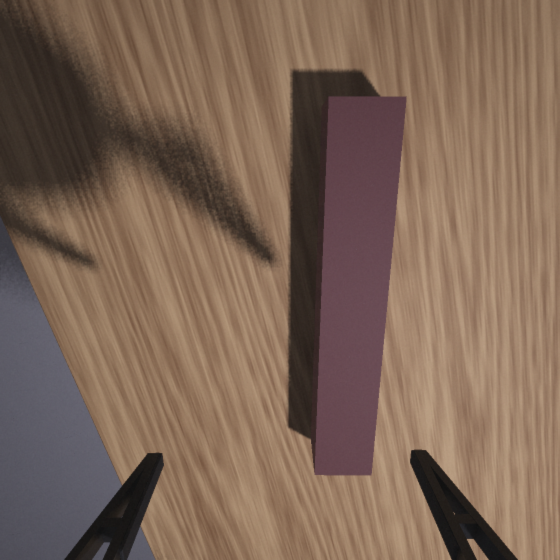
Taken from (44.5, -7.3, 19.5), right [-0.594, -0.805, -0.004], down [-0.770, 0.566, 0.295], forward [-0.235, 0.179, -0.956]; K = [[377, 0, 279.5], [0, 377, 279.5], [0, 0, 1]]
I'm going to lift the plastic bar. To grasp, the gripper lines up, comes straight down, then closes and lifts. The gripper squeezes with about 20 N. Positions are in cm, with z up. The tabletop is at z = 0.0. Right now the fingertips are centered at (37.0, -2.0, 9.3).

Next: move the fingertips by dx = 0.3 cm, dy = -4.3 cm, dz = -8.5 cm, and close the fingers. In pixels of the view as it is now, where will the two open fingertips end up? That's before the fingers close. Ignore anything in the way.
(269, 294) and (424, 291)

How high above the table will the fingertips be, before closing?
0.8 cm

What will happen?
It's held firmly, and lifts cleanly.

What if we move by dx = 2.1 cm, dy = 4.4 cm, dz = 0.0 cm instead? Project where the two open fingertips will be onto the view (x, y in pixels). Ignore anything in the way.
(22, 481) and (263, 478)

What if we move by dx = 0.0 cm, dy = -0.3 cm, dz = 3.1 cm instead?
(136, 545) and (462, 542)

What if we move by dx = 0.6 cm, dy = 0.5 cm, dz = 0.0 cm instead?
(138, 453) and (386, 450)

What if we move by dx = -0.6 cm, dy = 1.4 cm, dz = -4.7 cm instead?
(180, 404) and (357, 402)
